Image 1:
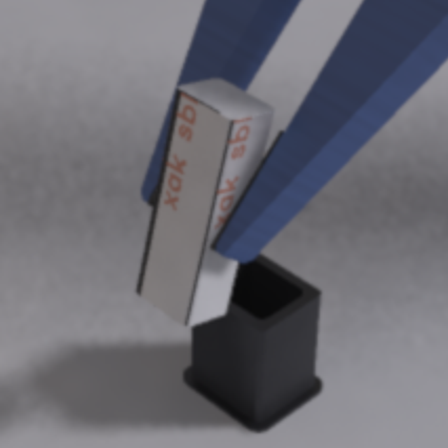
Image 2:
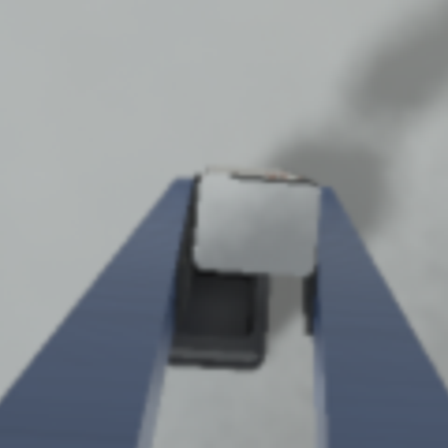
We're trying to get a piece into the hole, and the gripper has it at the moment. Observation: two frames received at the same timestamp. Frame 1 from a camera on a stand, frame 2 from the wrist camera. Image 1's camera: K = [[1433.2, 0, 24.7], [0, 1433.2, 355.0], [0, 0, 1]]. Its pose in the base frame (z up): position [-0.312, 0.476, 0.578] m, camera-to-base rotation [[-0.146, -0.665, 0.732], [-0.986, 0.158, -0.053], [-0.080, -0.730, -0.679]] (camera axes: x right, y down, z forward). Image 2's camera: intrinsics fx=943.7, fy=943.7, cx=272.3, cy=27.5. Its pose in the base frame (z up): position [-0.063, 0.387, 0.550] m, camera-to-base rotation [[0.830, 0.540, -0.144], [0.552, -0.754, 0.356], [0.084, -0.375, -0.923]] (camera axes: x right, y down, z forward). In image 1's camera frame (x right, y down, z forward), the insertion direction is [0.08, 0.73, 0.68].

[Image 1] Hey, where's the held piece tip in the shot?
(180, 301)
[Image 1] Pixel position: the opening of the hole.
(255, 288)
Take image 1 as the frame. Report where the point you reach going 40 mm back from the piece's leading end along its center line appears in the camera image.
(216, 138)
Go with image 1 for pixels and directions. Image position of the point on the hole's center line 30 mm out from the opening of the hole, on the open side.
(259, 180)
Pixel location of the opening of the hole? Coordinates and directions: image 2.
(208, 296)
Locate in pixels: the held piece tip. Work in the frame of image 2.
(246, 202)
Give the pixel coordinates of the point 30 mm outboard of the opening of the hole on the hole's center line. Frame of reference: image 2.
(211, 275)
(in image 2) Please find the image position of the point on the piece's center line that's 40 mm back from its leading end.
(255, 219)
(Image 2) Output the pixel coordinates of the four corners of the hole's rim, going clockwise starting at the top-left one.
(163, 254), (258, 260), (253, 339), (156, 333)
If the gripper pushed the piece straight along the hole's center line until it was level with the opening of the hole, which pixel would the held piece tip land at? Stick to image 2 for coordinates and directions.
(245, 205)
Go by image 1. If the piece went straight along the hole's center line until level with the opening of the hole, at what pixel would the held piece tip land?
(180, 311)
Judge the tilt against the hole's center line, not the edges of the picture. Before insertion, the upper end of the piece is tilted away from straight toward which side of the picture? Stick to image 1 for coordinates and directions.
Right
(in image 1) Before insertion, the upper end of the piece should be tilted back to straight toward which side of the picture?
Left
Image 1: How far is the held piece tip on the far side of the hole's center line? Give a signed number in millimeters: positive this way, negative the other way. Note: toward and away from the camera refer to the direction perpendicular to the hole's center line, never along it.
-8.3
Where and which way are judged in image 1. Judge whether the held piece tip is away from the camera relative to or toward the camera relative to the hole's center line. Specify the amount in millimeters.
Toward, 8.3 mm
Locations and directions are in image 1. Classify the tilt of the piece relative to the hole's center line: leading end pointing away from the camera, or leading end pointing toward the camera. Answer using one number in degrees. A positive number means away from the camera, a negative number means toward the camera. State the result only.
-11
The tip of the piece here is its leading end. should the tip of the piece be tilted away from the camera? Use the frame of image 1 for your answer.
yes
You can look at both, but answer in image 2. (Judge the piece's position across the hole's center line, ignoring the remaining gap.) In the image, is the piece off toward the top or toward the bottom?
Top
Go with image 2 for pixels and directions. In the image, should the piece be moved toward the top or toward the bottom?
Bottom
